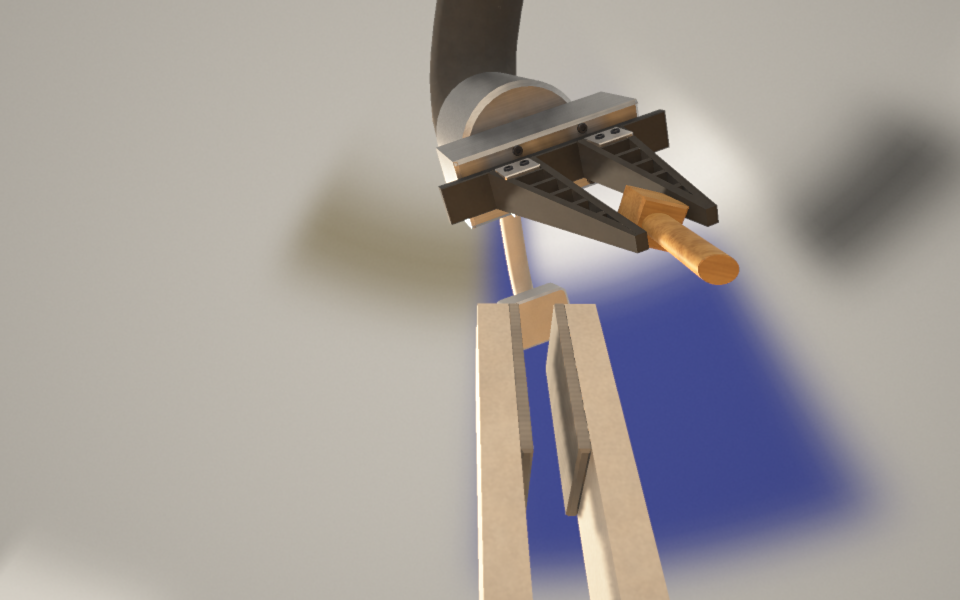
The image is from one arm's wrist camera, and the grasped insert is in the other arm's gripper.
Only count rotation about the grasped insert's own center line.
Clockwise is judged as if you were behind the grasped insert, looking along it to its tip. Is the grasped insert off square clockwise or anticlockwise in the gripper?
anticlockwise
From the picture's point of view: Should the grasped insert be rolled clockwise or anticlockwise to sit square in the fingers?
anticlockwise
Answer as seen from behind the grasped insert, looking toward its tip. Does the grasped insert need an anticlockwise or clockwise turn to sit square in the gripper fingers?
clockwise
